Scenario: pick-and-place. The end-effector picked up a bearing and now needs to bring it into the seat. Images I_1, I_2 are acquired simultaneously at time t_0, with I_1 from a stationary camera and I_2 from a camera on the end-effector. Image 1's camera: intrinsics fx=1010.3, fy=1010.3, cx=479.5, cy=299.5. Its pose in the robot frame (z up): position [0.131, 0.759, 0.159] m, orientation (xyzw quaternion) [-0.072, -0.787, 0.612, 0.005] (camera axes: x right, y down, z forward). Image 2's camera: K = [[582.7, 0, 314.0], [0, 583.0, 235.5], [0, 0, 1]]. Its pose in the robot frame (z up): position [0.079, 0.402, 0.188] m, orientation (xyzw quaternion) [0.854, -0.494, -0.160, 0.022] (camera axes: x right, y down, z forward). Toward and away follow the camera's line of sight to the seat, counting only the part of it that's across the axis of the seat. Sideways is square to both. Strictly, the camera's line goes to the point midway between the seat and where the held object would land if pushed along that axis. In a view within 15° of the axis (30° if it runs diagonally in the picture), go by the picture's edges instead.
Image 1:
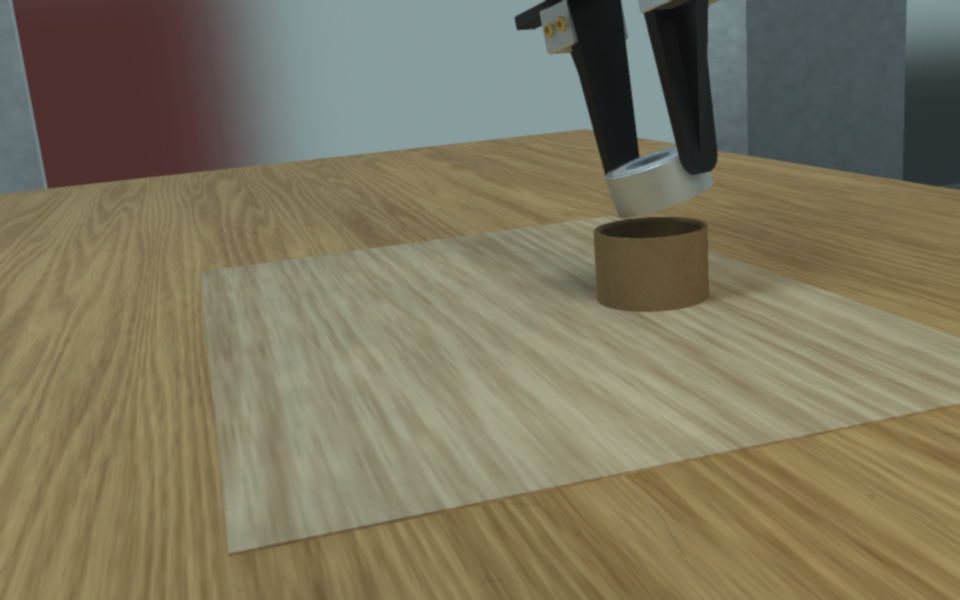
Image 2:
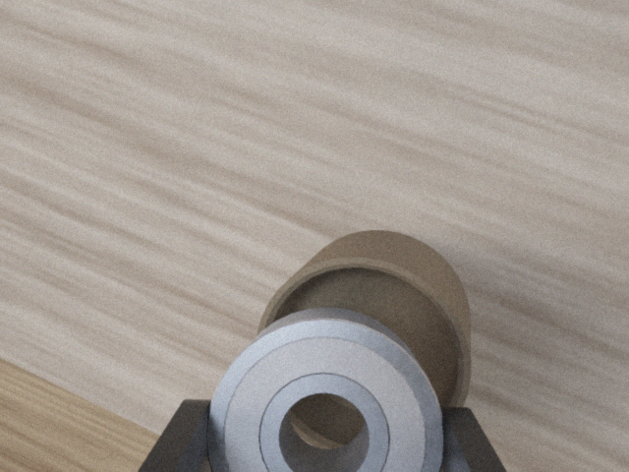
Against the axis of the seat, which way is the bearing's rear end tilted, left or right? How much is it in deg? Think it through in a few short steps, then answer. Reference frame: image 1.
Leading end at (665, 198)
10 mm back along its center line: (656, 173)
If it were straight, that would be at (664, 171)
The difference has a component of 8.0 px left
At about 2.76 px/mm, that's 8.0 / 2.76 = 2.9 mm
Its rear end leans asin(2.9 / 10) = 17° that way, so its leading end points right
So: 17° left

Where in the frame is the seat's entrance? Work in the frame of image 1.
(649, 227)

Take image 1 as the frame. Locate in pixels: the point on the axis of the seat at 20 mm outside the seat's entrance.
(647, 174)

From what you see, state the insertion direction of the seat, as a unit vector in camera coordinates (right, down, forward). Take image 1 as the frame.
[0.08, 0.96, 0.25]

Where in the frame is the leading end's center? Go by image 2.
(327, 409)

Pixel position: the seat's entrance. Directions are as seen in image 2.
(358, 363)

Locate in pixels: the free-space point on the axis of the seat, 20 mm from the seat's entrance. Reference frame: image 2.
(335, 413)

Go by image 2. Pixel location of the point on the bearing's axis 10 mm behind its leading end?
(325, 427)

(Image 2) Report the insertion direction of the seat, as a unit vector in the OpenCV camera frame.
[0.25, -0.20, 0.95]

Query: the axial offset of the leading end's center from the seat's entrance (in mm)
10.3

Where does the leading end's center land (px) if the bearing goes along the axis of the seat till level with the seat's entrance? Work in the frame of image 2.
(339, 384)

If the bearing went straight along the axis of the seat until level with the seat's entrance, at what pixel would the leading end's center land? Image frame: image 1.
(666, 226)
